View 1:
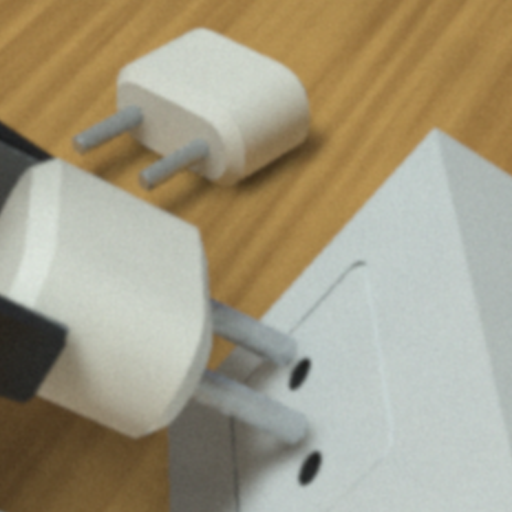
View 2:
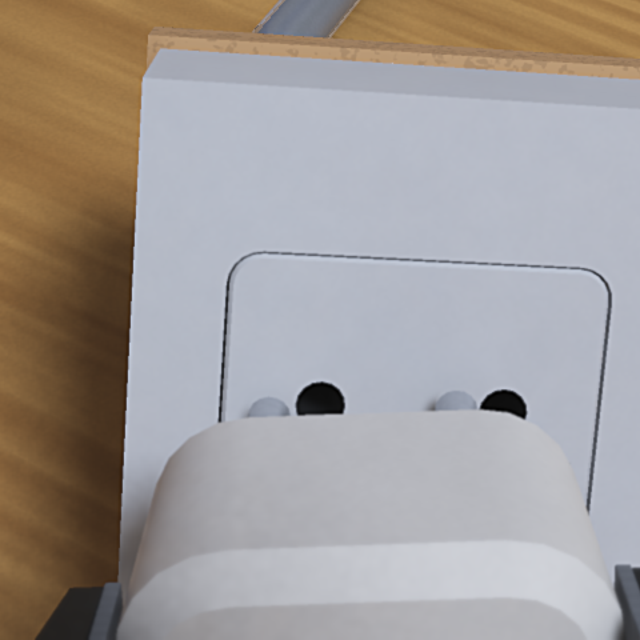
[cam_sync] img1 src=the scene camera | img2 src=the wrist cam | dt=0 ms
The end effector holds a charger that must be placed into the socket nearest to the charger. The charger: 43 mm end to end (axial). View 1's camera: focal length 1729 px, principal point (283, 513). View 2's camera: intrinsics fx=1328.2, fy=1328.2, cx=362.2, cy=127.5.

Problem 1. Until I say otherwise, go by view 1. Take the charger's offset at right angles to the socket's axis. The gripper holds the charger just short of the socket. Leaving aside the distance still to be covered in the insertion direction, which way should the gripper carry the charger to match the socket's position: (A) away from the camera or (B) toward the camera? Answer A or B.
B
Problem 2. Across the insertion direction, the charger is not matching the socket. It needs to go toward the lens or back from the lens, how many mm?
Toward the lens, 4 mm.
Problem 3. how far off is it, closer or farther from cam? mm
farther, 4 mm
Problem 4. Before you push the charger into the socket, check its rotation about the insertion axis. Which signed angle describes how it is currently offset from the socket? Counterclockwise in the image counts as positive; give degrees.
+6°
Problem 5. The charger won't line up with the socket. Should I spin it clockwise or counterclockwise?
Spin it 6° clockwise.
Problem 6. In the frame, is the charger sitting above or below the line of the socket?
Above
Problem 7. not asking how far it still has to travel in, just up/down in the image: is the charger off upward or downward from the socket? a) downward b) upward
b
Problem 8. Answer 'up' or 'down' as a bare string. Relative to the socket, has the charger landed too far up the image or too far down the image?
up
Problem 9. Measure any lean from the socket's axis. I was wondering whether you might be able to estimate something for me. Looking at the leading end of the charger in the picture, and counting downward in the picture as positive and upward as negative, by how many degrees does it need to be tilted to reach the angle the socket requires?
+2°
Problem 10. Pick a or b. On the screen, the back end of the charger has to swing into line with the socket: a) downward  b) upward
b
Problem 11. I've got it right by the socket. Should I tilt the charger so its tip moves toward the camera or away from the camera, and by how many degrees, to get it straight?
Tip away from the camera, 6°
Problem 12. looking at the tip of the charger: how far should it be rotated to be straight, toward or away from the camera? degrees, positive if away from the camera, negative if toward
+6°
